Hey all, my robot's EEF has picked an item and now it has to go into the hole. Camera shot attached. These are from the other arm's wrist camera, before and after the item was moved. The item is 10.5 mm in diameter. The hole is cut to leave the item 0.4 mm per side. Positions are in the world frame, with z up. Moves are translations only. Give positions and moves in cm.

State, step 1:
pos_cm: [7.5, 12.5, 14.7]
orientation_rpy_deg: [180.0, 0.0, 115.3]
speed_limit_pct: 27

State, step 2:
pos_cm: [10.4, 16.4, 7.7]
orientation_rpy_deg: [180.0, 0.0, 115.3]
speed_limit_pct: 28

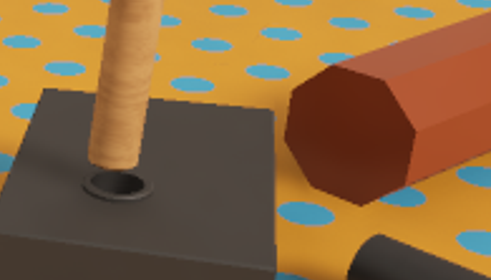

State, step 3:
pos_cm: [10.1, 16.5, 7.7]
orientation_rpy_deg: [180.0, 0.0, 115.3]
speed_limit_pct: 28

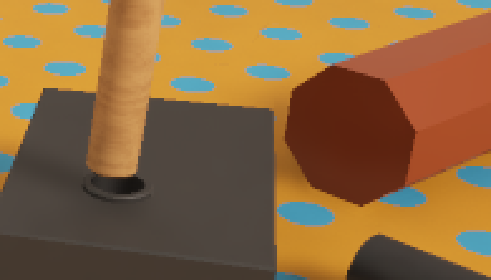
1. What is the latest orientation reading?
[180.0, 0.0, 115.3]
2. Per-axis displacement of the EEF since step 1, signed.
[2.6, 4.0, -7.0]
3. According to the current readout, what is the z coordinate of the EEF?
7.7 cm
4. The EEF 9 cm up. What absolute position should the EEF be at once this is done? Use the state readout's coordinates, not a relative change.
[10.1, 16.5, 16.7]
